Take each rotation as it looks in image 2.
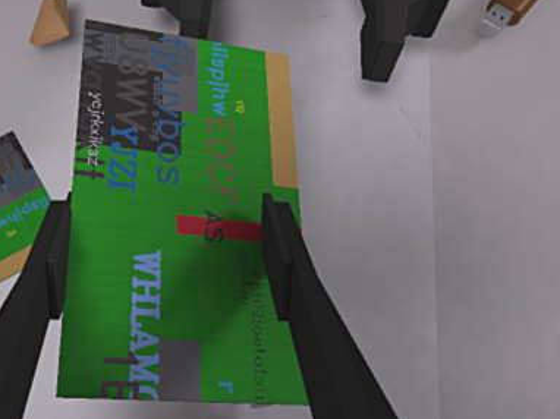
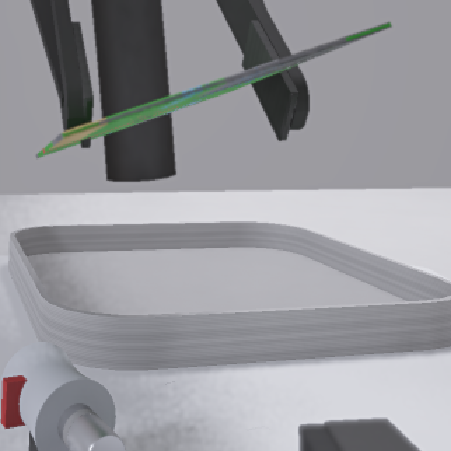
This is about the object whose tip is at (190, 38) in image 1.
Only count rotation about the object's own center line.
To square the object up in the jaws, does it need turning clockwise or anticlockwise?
clockwise
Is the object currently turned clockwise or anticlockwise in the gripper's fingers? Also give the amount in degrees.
17° anticlockwise
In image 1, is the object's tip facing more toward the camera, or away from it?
away
